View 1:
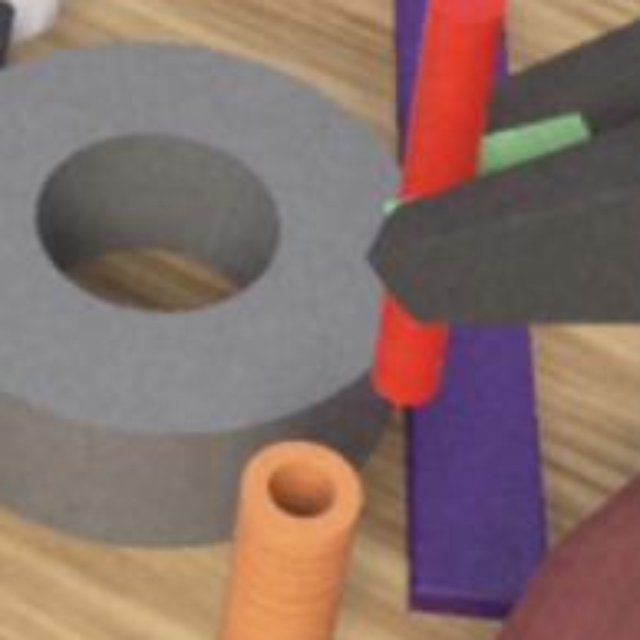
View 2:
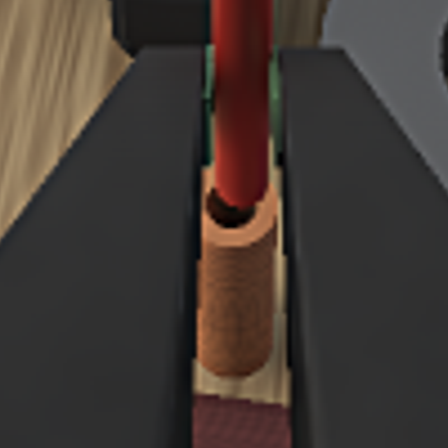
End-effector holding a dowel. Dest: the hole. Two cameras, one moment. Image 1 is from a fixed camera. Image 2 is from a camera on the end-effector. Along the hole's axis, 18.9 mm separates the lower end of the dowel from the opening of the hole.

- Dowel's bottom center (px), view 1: [404, 378]
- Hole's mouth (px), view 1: [301, 489]
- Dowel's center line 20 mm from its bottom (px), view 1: [431, 220]
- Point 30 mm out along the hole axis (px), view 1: [340, 275]
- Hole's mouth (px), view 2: [231, 204]
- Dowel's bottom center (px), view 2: [242, 184]
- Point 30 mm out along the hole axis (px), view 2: [230, 77]
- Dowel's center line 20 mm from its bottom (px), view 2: [242, 87]
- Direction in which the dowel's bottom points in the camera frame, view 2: [-0.01, 0.65, 0.76]
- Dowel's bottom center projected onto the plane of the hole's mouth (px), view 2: [242, 258]
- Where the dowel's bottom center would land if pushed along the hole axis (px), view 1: [376, 508]
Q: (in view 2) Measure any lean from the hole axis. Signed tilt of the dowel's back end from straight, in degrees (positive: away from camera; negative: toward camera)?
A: +2°
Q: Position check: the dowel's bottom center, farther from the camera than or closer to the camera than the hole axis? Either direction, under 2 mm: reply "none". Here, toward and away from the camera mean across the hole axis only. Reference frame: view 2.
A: Closer
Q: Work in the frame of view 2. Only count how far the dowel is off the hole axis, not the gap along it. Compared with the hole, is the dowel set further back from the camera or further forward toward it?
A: Further forward
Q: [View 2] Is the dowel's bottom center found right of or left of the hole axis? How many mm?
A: 1 mm right
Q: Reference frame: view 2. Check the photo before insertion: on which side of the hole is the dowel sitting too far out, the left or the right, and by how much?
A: The right, 1 mm
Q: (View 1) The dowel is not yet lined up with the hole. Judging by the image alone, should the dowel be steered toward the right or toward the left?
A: Toward the left
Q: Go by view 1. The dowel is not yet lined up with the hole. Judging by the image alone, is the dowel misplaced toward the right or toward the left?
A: Toward the right
